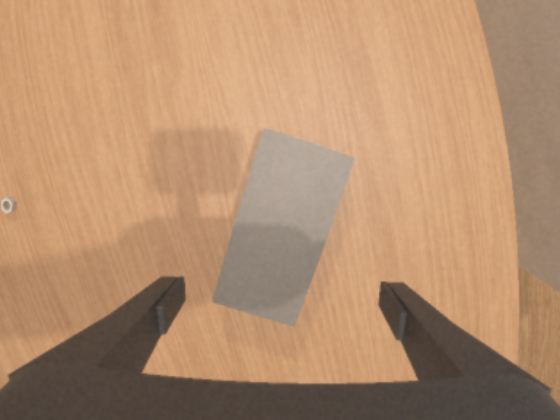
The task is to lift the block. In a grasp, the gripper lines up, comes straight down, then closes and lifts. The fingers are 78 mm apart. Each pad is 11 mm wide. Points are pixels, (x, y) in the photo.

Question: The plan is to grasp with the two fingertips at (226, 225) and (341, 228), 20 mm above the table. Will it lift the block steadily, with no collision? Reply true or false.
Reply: true
